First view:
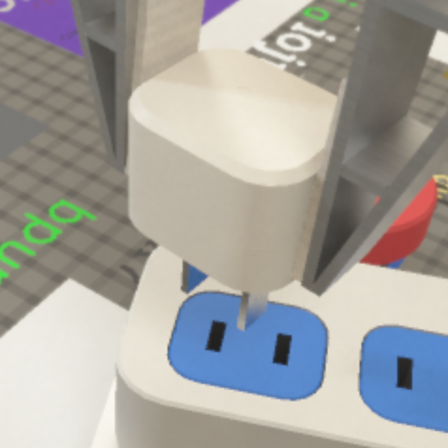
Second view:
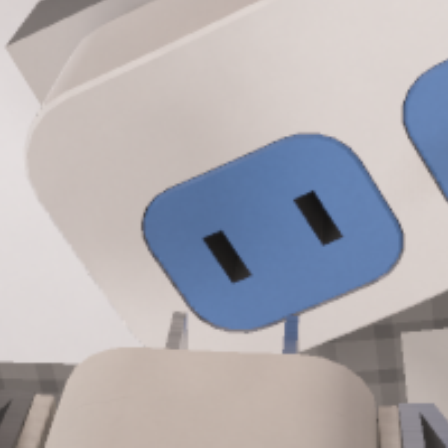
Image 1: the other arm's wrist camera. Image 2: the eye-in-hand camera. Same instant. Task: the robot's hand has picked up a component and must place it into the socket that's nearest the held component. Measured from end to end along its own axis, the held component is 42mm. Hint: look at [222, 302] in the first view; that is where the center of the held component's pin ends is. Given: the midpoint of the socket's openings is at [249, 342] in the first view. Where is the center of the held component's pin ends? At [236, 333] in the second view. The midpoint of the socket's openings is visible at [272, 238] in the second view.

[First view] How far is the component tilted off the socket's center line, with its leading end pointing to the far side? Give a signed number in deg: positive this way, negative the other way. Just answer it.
1
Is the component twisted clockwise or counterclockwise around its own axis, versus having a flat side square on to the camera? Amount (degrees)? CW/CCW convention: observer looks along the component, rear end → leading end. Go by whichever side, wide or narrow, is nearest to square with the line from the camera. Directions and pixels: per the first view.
Clockwise, 34°
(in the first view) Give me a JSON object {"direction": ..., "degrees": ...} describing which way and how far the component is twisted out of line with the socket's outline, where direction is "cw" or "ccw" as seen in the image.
{"direction": "cw", "degrees": 28}
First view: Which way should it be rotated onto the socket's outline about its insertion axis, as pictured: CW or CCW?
CCW
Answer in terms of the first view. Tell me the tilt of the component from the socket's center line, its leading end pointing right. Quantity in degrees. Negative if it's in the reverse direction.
1
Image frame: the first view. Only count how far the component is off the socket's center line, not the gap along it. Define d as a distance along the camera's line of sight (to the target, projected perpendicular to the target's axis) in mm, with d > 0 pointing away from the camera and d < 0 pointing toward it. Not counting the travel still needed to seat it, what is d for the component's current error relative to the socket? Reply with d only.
-3.1
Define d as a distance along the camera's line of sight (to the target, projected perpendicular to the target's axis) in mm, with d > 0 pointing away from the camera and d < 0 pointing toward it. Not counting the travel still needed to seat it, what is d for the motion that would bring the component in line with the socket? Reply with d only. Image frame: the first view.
3.1
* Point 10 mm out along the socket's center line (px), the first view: [255, 306]
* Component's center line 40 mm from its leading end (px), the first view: [244, 116]
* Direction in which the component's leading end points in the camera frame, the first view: [-0.05, 0.72, 0.69]
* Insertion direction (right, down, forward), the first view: [-0.07, 0.73, 0.68]
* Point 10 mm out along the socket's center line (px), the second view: [267, 281]
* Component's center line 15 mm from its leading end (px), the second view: [225, 414]
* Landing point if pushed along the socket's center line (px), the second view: [245, 275]
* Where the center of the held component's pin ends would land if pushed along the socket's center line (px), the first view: [216, 350]
